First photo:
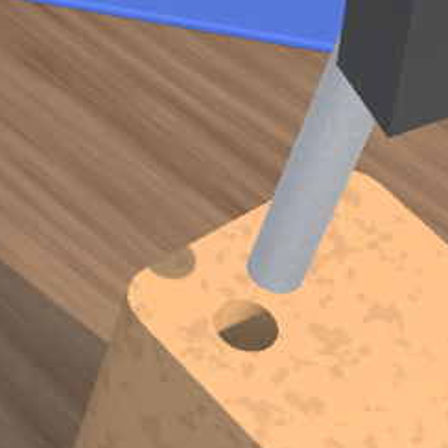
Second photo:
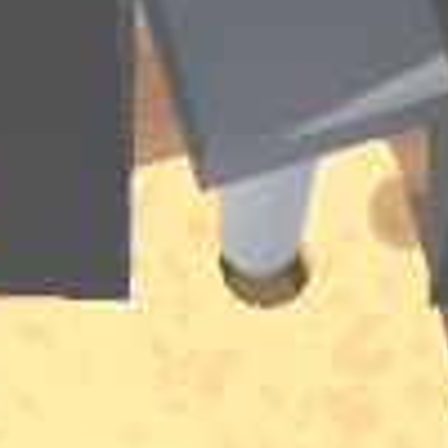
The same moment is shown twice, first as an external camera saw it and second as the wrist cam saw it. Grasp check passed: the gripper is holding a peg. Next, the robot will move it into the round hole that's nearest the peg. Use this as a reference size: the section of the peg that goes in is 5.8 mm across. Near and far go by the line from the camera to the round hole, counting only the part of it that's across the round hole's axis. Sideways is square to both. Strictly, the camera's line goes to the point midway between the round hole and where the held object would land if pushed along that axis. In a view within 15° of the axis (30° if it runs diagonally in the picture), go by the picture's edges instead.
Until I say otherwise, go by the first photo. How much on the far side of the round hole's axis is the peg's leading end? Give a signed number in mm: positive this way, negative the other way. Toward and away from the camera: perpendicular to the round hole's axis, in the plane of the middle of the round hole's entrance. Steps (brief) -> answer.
Tip at (275, 270), round hole at (245, 325)
Gap along the axis ≈ 10.2 mm
Pushed straight in, it lands at (248, 331)
Its miss has a component of 4.4 px to the near side
Scale that way ≈ 7.31 px/mm
Offset = 4.4 / 7.31 = 0.6 mm
Answer: -0.6
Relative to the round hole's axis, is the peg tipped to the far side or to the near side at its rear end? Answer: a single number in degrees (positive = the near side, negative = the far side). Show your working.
Tip at (275, 270)
20 mm back along its center line: (333, 134)
If it were straight, that would be at (333, 134)
The difference has a component of 0.3 px to the near side
At about 7.55 px/mm, that's 0.3 / 7.55 = 0.0 mm
Its rear end leans asin(0.0 / 20) = 0° that way
Answer: 0
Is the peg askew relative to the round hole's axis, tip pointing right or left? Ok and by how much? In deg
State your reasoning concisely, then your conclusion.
Tip at (275, 270)
20 mm back along its center line: (333, 134)
If it were straight, that would be at (333, 134)
The difference has a component of 0.4 px left
At about 11.21 px/mm, that's 0.4 / 11.21 = 0.0 mm
Its rear end leans asin(0.0 / 20) = 0° that way
Answer: 0°
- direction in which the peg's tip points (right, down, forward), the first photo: [-0.09, 0.64, 0.77]
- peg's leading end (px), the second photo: (259, 233)
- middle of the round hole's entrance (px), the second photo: (266, 262)
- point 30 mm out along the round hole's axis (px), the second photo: (281, 167)
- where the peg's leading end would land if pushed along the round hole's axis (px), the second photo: (255, 261)
